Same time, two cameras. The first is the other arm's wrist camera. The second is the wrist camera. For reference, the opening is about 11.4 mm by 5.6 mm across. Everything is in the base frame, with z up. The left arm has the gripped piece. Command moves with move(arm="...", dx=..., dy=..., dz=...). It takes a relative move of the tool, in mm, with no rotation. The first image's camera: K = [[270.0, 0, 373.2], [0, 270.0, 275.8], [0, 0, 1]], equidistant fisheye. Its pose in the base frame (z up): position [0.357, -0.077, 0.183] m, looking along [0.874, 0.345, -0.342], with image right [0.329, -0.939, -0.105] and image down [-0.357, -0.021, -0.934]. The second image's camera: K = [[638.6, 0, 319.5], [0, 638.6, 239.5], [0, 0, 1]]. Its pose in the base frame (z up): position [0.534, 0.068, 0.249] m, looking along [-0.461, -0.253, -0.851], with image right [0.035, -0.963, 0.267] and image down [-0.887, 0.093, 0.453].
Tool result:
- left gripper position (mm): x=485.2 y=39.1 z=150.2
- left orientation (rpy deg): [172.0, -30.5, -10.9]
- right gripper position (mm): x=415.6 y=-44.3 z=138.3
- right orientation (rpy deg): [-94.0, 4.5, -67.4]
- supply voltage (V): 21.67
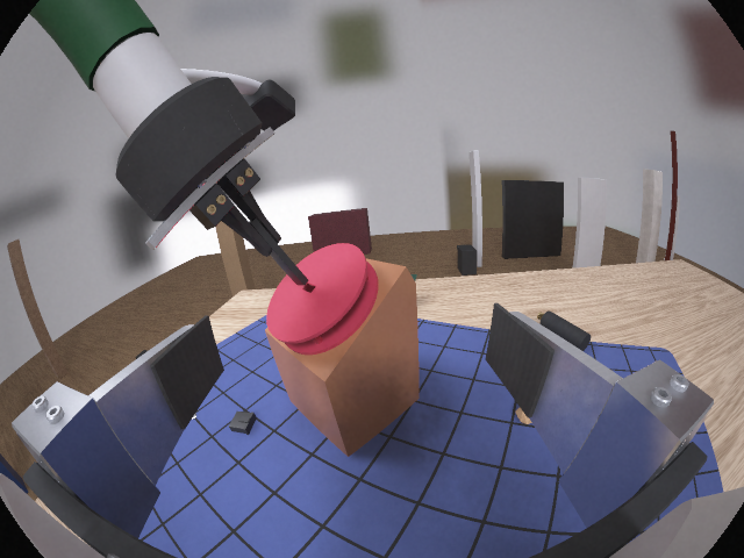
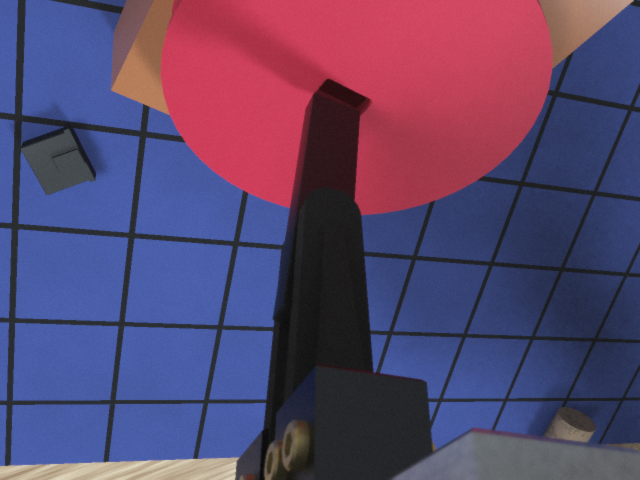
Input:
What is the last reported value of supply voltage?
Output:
21.67 V
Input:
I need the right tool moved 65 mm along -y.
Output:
move(arm="right", dx=0.0, dy=-65.0, dz=0.0)
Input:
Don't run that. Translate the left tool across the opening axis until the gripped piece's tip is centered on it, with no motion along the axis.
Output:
move(arm="left", dx=-0.9, dy=-2.3, dz=0.1)
